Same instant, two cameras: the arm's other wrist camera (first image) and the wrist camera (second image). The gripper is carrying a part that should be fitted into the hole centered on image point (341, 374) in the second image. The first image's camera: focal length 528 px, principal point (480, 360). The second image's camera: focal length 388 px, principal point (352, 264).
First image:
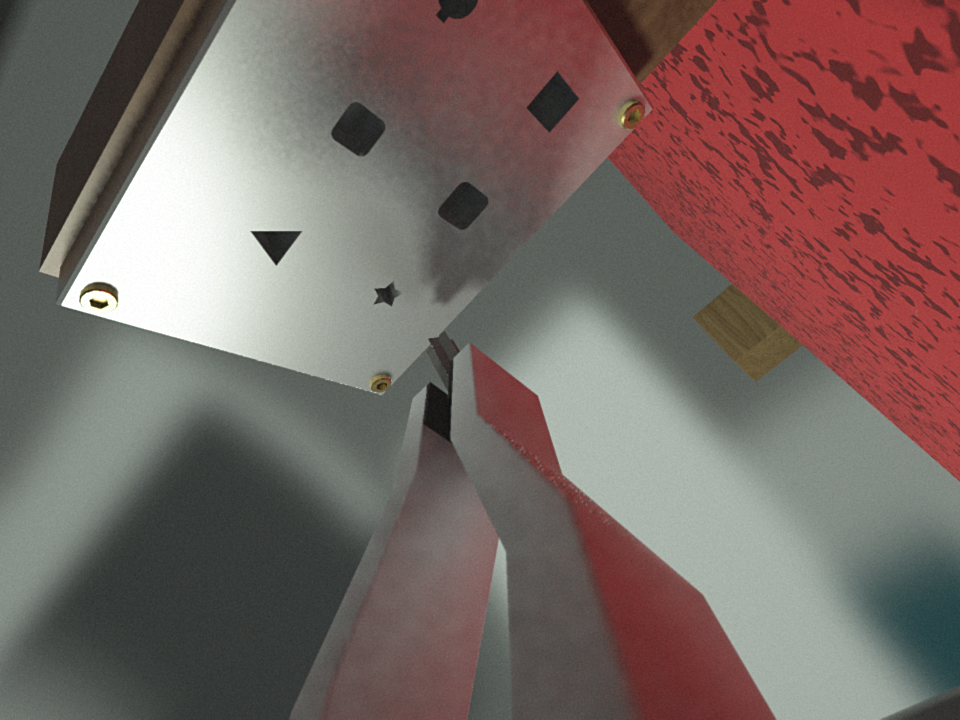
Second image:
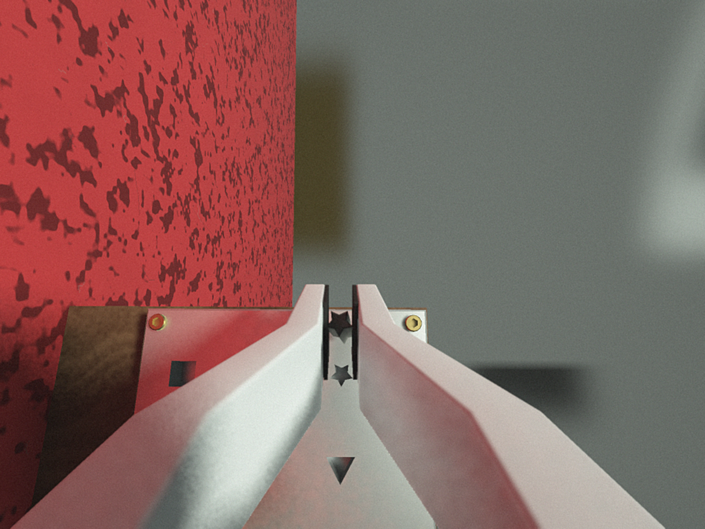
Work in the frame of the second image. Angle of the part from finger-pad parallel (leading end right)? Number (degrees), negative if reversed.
3

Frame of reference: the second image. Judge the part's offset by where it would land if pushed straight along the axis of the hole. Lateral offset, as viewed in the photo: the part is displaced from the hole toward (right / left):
Right

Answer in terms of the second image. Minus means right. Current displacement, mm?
-1.2 mm

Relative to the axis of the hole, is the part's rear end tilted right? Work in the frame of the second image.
No

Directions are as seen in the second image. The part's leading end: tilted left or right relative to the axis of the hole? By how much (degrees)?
Right, 2°

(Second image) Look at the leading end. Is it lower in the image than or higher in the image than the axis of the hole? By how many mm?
Higher, 14.7 mm

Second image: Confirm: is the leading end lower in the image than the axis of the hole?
No
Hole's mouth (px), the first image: (387, 294)
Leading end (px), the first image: (438, 341)
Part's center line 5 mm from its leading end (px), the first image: (445, 354)
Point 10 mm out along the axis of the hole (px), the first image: (399, 320)
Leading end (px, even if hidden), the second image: (344, 332)
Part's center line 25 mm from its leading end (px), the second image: (340, 324)
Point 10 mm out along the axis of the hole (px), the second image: (340, 375)
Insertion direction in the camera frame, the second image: [-0.01, 0.26, 0.97]
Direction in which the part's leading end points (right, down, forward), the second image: [0.03, 0.27, 0.96]
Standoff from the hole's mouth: 10.5 mm
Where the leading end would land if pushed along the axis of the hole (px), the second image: (344, 335)
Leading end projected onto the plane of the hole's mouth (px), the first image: (425, 316)
